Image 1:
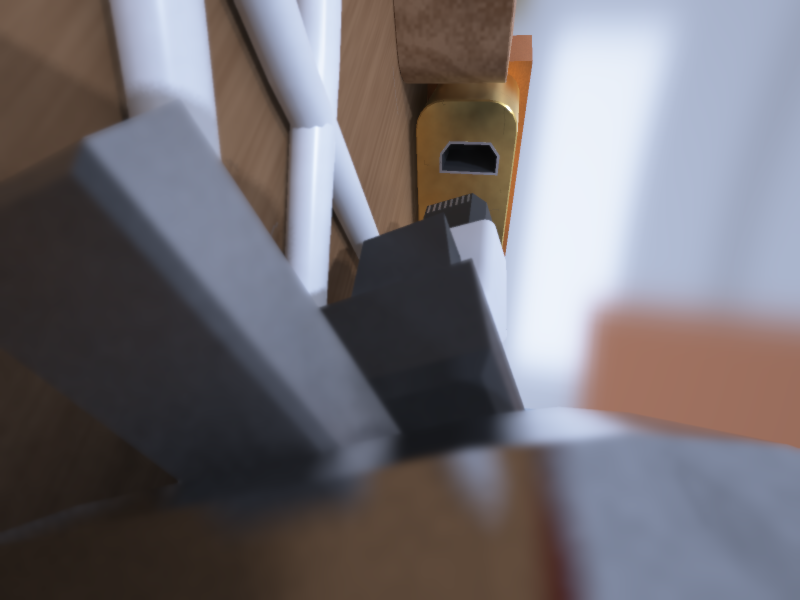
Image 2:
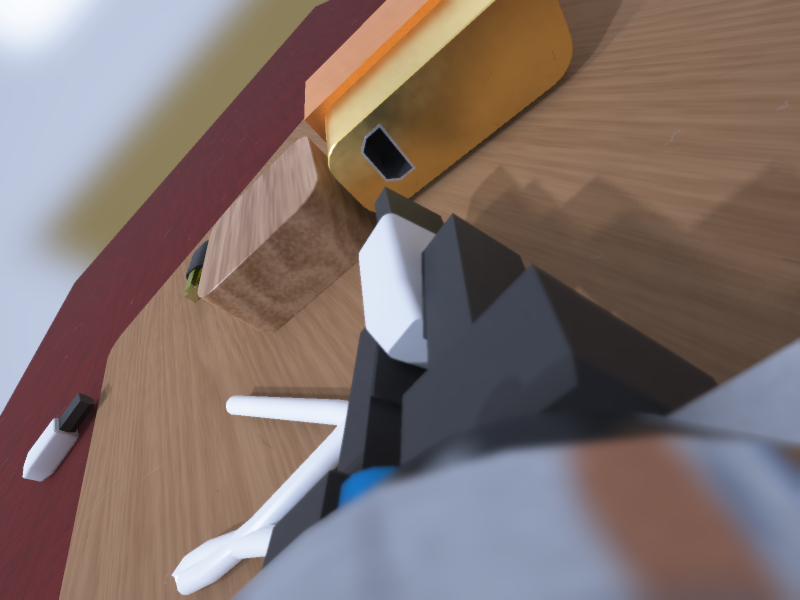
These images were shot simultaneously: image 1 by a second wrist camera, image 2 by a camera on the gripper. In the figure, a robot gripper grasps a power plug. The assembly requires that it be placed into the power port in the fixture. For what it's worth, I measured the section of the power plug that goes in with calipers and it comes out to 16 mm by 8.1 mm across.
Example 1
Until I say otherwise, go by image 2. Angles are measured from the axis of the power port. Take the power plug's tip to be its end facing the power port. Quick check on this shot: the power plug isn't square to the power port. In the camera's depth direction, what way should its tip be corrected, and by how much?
Toward the camera, 2°
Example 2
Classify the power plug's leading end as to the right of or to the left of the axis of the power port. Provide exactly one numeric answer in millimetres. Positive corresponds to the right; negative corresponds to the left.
0
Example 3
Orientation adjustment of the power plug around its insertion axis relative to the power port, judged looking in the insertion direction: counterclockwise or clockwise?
clockwise
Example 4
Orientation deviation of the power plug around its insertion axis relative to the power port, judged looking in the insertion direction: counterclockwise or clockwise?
counterclockwise
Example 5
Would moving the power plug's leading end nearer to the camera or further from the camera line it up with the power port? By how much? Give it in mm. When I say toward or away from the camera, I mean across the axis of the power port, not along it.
0 mm
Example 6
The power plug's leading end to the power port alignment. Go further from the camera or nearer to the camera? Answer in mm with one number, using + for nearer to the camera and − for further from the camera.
0
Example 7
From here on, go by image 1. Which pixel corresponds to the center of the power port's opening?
[469, 158]
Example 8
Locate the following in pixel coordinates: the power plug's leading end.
[454, 213]
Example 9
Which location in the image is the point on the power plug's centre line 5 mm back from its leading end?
[452, 224]
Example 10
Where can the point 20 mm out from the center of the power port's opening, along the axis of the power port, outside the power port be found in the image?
[461, 188]
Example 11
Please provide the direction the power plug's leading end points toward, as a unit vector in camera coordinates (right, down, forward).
[0.19, -0.65, 0.73]
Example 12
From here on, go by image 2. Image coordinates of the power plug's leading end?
[404, 214]
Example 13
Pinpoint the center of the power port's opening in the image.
[385, 157]
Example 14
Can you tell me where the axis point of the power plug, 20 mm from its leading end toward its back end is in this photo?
[418, 262]
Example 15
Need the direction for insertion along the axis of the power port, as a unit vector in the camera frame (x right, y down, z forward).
[-0.16, -0.67, 0.72]
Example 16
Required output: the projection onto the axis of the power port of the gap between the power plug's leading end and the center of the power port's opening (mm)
34 mm
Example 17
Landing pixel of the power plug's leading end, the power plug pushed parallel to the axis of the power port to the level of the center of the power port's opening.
[385, 157]
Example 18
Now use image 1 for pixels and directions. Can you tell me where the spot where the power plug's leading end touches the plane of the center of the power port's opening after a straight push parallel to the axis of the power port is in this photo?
[469, 158]
